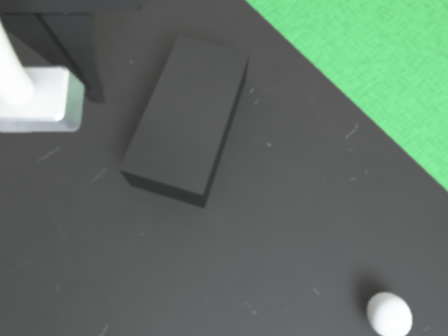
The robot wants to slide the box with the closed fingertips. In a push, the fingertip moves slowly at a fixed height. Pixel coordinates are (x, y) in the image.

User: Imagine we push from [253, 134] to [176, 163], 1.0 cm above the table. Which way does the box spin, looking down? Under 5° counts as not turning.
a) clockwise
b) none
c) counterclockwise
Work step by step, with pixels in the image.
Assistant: In the image, it goes mostly left.
The center of mass is at [191, 118]. Projected to the push's height, it's at [192, 124].
The push's line passes below the center of mass.
Pushing left, below the center of mass, turns it clockwise.
Answer: a
